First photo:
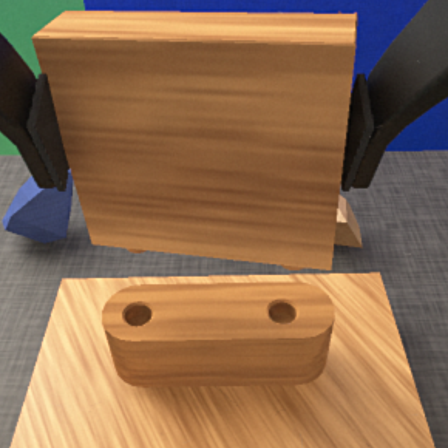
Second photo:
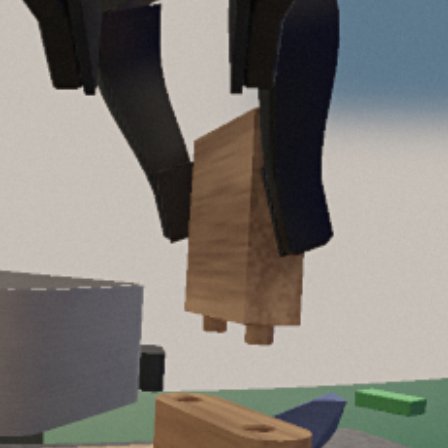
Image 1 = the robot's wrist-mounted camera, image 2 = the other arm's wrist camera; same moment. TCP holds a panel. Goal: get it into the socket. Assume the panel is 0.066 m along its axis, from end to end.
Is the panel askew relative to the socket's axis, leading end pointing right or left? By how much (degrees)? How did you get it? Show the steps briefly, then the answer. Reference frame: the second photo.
Leading end at (234, 337)
50 mm back along its center line: (243, 179)
If it were straight, that would be at (243, 178)
The difference has a component of 0.1 px left
At about 3.16 px/mm, that's 0.1 / 3.16 = 0.0 mm
Its tail end leans asin(0.0 / 50) = 0° that way
=> 0°
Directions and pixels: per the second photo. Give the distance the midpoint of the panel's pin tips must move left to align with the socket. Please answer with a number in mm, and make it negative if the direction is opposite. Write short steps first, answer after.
Leading end at (234, 337), socket at (220, 412)
Gap along the axis ≈ 24.5 mm
Pushed straight in, it lands at (230, 413)
Its miss has a component of 9.3 px right
Scale that way ≈ 3.16 px/mm
Offset = 9.3 / 3.16 = 2.9 mm
=> +2.9
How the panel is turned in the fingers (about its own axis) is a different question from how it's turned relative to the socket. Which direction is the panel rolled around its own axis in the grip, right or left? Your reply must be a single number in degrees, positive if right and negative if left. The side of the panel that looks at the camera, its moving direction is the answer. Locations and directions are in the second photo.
-13
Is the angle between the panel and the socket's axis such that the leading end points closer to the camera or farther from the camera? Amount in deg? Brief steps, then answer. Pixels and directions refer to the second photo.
If it were straight, the panel would be seen about 84° from end-on
It's seen about 86° from end-on
Its tail end leans 86 - 84 = 2° farther from the camera, so its leading end points closer to the camera
=> Closer, 2°
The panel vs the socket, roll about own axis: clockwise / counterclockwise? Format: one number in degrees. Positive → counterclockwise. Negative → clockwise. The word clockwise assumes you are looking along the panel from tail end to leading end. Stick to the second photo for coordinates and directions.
-12
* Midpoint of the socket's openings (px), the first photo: (210, 312)
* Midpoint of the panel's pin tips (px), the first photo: (214, 253)
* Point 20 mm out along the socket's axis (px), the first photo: (207, 269)
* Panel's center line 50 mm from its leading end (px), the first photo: (199, 96)
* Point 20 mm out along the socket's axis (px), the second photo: (224, 350)
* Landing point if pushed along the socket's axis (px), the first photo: (216, 307)
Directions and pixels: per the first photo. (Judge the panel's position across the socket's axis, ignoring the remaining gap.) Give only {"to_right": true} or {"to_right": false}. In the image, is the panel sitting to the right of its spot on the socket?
{"to_right": true}
